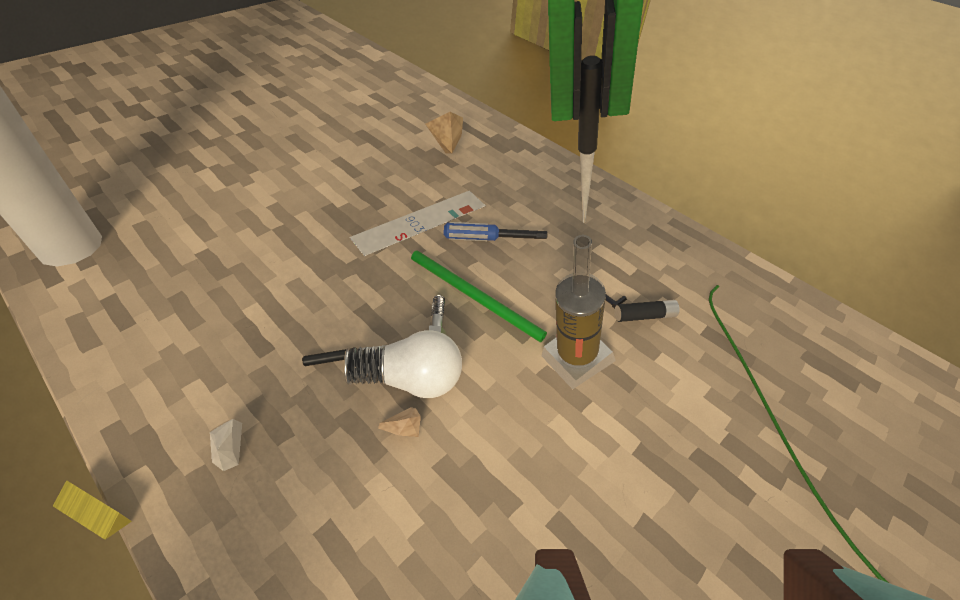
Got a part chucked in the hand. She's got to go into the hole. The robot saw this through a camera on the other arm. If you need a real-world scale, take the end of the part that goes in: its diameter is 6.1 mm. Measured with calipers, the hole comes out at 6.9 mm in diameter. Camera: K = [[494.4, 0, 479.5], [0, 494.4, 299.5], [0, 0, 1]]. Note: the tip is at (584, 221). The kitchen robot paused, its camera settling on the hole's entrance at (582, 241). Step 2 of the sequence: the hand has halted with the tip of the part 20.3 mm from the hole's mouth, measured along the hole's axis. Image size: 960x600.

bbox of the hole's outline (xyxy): [575, 236, 589, 246]
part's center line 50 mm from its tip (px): (587, 139)
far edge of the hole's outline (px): (582, 236)
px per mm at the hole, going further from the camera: 1.5
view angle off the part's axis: 40.9°
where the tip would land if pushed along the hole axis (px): (582, 247)
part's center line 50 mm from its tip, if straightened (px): (587, 139)

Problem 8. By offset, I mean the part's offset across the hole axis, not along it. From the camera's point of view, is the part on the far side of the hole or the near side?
The near side

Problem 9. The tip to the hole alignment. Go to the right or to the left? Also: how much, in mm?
left, 0.2 mm
